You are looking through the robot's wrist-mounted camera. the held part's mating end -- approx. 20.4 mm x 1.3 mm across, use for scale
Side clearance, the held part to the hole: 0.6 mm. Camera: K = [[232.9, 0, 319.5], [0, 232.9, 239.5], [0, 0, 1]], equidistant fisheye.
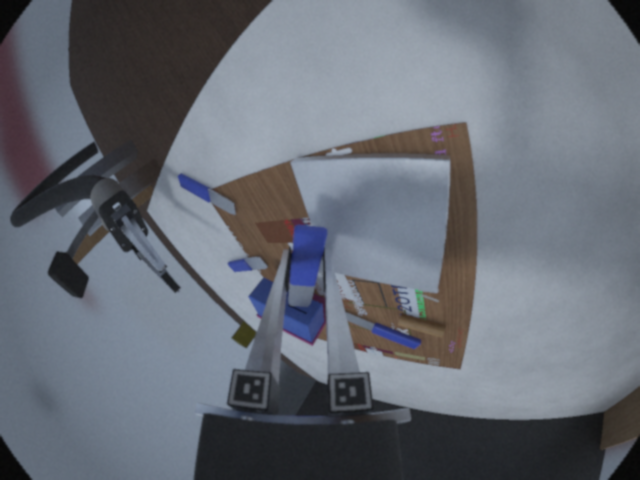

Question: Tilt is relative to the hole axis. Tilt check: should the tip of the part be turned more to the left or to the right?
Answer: right
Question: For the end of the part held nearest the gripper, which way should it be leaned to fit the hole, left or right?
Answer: left
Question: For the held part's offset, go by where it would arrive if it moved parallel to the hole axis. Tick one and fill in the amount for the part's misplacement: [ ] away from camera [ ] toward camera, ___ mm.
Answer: Toward camera, 1.9 mm
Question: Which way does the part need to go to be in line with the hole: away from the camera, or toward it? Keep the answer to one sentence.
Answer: It needs to go away from the camera.
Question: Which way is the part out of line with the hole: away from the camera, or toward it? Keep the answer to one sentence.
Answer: It is out of line toward the camera.
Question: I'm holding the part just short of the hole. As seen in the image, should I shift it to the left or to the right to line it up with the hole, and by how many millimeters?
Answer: To the left, 2.3 mm
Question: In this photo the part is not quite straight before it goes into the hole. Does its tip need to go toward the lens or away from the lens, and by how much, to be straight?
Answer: Toward the lens, 5.0°
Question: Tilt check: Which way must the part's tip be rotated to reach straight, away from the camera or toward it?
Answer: The tip must be rotated 5.0° toward the camera.
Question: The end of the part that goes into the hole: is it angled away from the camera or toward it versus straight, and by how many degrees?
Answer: Away from the camera, 5.0°
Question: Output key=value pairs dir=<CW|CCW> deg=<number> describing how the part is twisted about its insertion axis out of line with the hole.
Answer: dir=CCW deg=28.5
